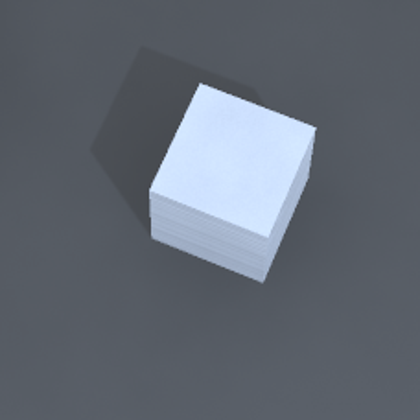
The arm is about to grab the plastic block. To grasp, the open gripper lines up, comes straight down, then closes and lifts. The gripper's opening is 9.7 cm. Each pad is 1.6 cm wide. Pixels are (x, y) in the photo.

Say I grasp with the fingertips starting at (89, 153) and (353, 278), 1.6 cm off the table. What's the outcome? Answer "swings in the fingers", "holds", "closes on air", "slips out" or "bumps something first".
holds
